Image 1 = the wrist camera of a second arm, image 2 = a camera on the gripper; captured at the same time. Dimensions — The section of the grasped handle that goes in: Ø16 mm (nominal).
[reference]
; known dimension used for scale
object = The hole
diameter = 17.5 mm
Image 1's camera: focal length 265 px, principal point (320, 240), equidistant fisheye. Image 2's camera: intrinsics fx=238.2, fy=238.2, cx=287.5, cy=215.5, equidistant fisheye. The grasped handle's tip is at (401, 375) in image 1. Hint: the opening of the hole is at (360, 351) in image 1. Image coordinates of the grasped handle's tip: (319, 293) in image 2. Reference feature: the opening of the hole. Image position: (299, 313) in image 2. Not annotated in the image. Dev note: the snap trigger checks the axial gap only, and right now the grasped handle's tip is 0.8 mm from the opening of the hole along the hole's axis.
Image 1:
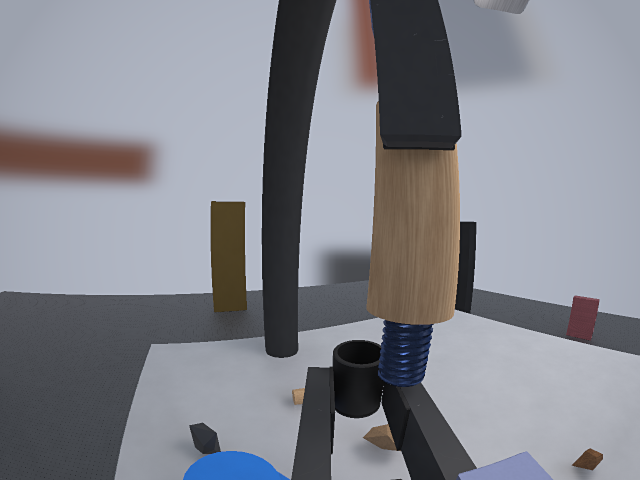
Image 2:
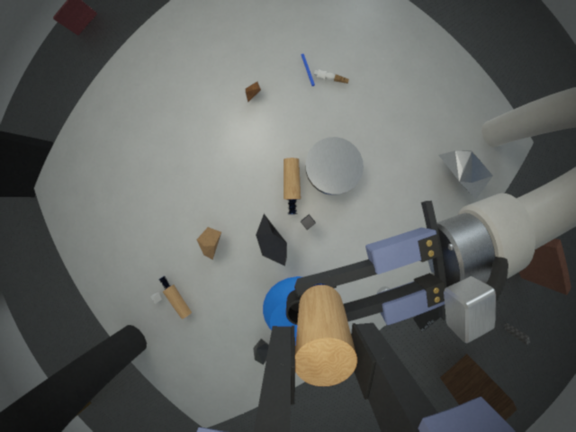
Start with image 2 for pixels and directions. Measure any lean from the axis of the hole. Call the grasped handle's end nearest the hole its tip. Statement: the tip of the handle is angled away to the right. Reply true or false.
true

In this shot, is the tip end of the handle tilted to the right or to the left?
It's tilted to the right.

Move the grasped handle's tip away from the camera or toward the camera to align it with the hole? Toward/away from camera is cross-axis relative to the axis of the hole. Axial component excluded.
Away

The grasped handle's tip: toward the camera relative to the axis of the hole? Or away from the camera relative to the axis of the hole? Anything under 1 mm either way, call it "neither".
Toward

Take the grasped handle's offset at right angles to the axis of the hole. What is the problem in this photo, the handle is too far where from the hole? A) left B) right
B

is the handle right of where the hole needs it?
yes

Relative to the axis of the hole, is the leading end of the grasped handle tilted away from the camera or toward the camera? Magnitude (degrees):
1° away

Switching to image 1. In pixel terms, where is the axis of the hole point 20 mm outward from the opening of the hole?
(363, 303)

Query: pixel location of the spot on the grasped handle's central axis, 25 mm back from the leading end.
(410, 303)

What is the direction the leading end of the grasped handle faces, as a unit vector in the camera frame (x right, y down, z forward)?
[-0.04, 1.00, 0.04]

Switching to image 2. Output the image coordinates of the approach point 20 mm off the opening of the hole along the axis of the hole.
(300, 325)

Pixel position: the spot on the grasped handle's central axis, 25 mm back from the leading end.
(321, 306)

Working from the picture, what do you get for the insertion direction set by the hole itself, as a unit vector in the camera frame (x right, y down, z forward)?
[0.02, -0.02, 1.00]

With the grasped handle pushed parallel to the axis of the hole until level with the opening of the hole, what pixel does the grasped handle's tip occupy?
(319, 292)

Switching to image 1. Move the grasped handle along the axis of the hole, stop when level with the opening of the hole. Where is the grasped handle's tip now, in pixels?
(400, 377)
